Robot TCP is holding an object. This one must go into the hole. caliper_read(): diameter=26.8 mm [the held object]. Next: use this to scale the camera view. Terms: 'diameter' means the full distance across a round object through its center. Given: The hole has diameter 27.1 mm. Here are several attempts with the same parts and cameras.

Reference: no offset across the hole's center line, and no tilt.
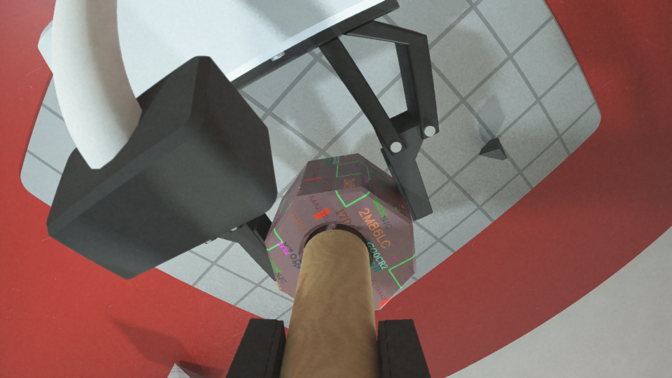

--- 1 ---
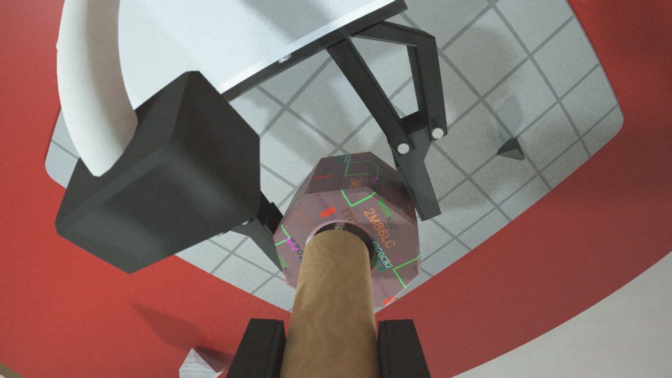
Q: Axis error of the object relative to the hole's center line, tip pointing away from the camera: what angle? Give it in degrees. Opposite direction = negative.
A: +2.4
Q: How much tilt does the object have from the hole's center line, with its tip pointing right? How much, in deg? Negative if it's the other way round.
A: -4.5
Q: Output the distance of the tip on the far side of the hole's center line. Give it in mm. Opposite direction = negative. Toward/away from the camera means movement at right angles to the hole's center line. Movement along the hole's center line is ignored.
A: -0.6
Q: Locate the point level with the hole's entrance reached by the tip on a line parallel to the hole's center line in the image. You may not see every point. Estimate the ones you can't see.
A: [337, 250]

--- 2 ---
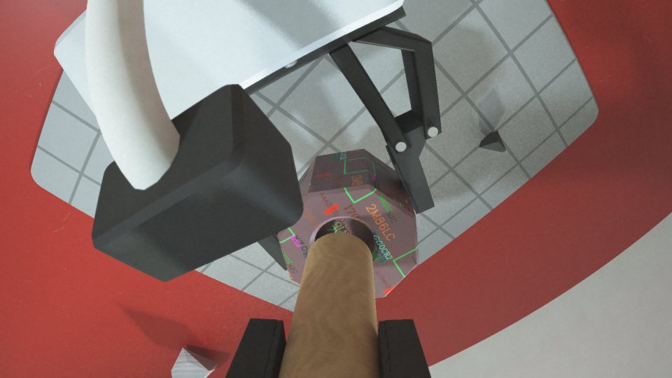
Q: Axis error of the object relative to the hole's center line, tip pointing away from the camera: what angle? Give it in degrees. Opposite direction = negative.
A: +4.7
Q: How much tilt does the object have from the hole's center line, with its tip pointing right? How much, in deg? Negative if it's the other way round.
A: +1.5
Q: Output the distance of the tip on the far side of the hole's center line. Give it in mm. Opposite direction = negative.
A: -1.8
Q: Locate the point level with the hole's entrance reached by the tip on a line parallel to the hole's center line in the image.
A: [340, 243]

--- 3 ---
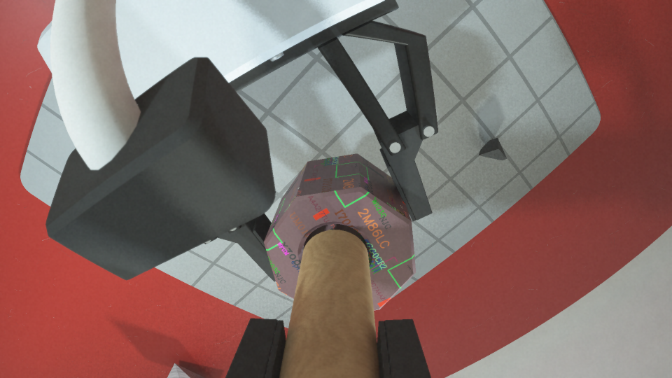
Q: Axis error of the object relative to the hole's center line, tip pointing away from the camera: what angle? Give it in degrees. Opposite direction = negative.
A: +0.2
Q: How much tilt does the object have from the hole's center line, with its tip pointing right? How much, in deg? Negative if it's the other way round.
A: -0.2
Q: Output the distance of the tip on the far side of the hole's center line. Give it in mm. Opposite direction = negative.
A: 0.0
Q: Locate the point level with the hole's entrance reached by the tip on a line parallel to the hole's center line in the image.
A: [335, 255]

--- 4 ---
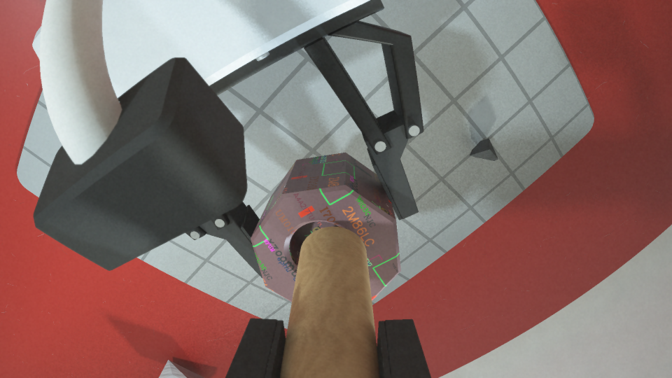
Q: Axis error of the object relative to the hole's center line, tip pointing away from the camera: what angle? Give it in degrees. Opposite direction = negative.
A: -1.7
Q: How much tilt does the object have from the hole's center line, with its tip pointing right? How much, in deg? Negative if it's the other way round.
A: -1.1
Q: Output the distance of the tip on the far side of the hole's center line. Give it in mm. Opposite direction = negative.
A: -2.2
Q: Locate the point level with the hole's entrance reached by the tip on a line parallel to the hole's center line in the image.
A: [333, 249]

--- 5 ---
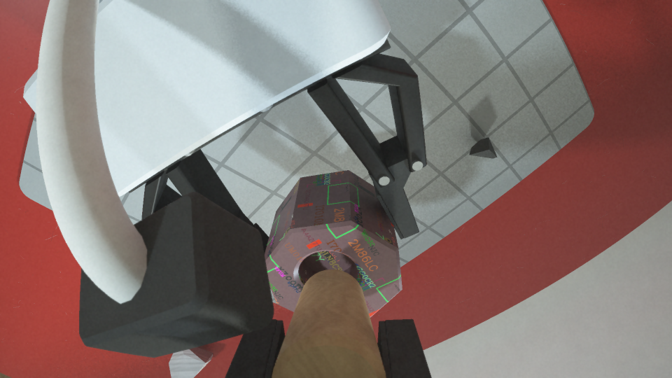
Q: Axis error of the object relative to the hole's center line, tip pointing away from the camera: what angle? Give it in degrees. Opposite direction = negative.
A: +30.3
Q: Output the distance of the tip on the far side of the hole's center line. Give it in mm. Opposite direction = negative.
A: +2.1
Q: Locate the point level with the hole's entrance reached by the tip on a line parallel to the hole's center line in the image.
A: [332, 280]

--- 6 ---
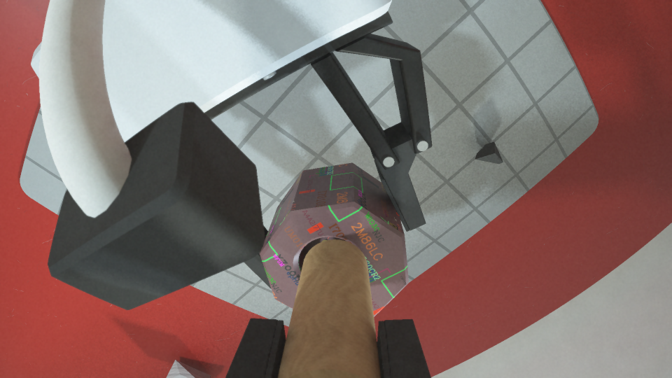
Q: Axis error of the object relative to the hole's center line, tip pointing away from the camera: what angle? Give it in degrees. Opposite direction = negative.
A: +7.6
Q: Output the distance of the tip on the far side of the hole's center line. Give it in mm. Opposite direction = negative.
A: -1.2
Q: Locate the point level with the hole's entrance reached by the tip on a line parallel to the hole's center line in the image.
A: [335, 264]

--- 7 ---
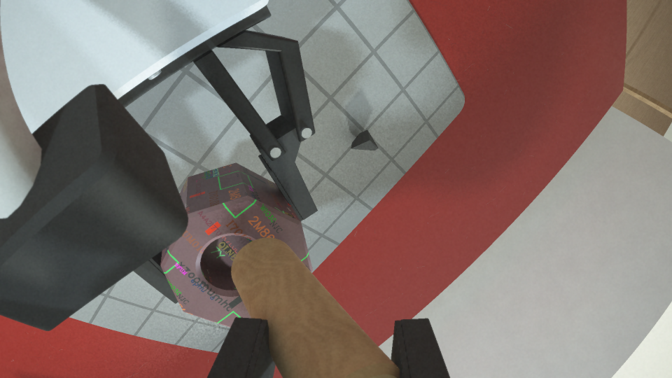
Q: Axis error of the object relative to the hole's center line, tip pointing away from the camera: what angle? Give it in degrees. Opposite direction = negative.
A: +0.4
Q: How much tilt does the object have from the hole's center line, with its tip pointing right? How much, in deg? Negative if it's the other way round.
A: -7.7
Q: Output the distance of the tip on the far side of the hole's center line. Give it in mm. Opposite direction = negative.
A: -0.2
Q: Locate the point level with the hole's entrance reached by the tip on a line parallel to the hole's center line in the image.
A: [259, 259]
